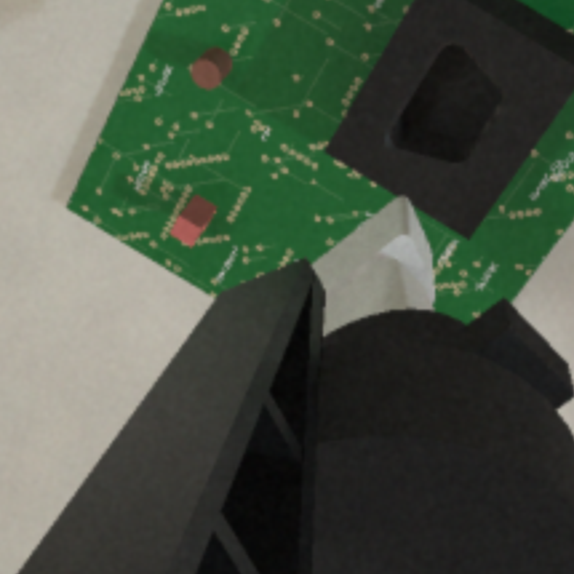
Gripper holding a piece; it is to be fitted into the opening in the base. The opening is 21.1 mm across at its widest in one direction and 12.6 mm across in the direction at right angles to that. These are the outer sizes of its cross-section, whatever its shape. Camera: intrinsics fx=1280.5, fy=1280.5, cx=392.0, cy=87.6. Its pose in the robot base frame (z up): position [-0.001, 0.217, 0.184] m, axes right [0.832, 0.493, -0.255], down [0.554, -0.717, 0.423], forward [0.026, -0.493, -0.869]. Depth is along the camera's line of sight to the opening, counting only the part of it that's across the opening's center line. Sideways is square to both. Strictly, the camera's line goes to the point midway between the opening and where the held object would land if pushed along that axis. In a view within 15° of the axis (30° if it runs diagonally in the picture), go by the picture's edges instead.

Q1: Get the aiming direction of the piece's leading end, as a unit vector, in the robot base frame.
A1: [-0.18, -0.21, -0.96]
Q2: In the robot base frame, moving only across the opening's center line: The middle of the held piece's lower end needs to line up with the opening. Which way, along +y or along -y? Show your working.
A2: Move right ≈ 0.4 mm, along [0.99, 0.15, 0.00]
Move farther from the camera ≈ -9.0 mm, along [0.15, -0.99, 0.00]
y: 0.4 × 0.15 + -9.0 × -0.99 = 9.0 mm
So: +y
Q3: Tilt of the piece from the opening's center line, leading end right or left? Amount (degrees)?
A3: Left, 12°
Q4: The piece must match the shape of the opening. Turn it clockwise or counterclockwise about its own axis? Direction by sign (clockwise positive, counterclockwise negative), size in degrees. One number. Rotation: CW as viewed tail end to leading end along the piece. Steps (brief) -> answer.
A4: Across its leading end, its midline runs from [328, 293] to [424, 218]
Matched to the opening, that would run from [345, 305] to [406, 205]
So it's rolled about 20° clockwise
So: -20
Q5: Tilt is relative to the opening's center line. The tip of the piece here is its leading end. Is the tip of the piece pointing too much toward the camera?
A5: No
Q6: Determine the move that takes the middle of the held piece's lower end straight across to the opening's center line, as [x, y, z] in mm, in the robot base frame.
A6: [-0.9, 9.0, 0.0]
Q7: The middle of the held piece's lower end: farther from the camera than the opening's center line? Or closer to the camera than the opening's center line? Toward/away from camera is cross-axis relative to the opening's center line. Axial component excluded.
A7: Farther
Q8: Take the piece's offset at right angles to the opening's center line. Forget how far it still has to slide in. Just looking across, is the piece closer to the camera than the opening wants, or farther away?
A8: farther away
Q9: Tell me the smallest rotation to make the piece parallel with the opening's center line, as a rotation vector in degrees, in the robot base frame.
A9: [12, -11, 0]
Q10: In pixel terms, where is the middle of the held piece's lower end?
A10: [375, 256]
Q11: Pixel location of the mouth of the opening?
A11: [449, 114]
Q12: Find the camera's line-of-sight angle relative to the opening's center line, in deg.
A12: 29°
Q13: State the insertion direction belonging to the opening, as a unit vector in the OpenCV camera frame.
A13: [0.25, -0.42, 0.87]
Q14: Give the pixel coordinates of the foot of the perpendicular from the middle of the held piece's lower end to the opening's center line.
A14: [402, 209]
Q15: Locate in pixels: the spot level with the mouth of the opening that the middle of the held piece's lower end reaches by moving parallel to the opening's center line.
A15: [424, 157]
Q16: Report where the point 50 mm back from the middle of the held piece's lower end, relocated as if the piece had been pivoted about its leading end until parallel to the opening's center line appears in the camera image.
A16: [247, 515]
